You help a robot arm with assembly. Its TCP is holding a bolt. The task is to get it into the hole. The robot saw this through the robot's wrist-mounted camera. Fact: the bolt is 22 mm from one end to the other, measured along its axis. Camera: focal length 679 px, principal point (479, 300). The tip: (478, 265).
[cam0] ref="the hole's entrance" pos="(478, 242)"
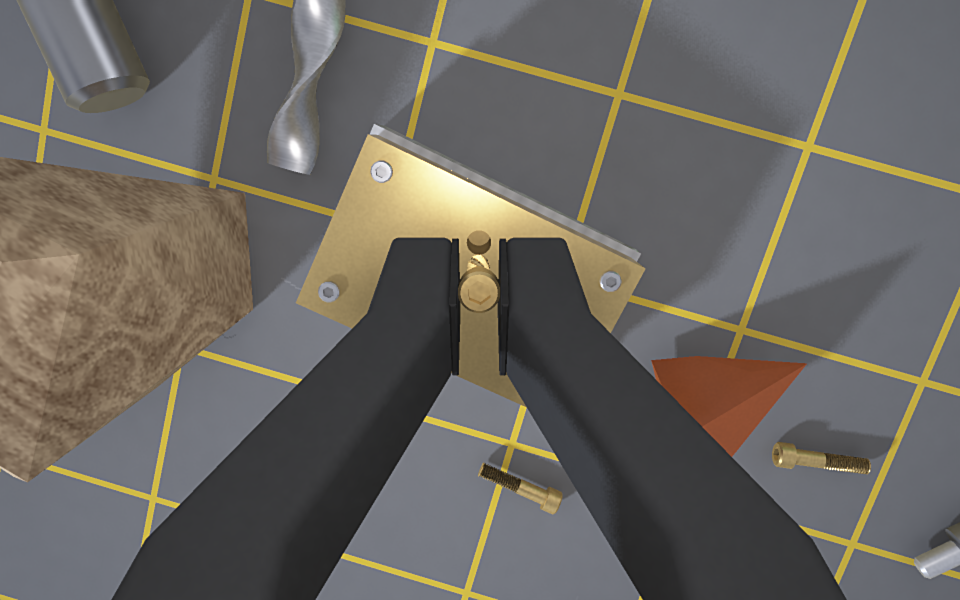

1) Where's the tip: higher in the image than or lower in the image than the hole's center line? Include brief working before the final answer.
Tip at (478, 265), hole at (478, 242)
Gap along the axis ≈ 21.6 mm
Pushed straight in, it lands at (478, 247)
Its miss has a component of 4.5 px down in the image
Scale that way ≈ 4.79 px/mm
Offset = 4.5 / 4.79 = 0.9 mm
So: Lower

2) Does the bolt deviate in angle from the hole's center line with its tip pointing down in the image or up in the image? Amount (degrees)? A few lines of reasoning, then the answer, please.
Tip at (478, 265)
20 mm back along its center line: (479, 289)
If it were straight, that would be at (478, 289)
The difference has a component of 0.0 px up in the image
At about 6.61 px/mm, that's 0.0 / 6.61 = 0.0 mm
Its tail end leans asin(0.0 / 20) = 0° that way
So: 0 degrees

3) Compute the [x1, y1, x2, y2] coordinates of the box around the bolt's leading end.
[467, 254, 489, 276]

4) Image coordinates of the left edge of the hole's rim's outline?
(466, 242)

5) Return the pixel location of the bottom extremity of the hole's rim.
(478, 254)

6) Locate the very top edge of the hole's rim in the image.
(478, 230)

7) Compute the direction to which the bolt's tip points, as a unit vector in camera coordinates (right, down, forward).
[0.00, -0.23, 0.97]

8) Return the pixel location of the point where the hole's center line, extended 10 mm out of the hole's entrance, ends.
(479, 250)
